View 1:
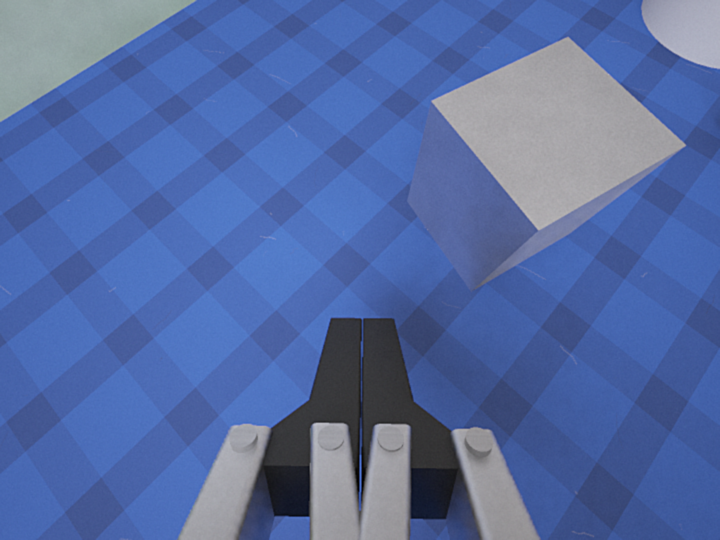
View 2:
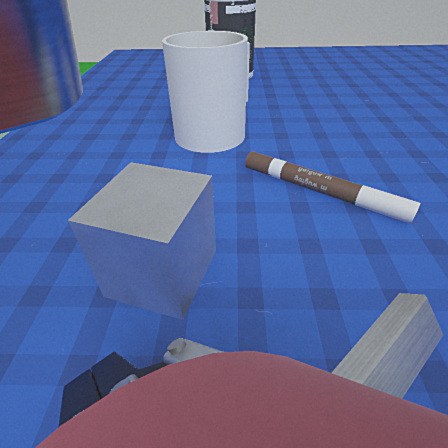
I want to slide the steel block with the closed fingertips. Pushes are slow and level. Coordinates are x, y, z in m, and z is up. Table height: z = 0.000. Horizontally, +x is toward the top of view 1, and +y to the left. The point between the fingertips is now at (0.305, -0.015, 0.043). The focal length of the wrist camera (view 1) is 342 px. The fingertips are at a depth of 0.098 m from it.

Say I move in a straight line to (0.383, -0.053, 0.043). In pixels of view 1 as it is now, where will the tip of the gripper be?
(465, 122)

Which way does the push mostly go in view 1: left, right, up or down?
up

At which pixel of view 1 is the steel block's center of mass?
(513, 179)

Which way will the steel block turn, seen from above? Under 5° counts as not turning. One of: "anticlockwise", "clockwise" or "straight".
clockwise

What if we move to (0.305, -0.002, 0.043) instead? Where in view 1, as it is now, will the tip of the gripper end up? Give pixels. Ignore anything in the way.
(315, 342)

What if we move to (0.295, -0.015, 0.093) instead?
(362, 367)

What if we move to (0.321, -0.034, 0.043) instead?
(423, 287)
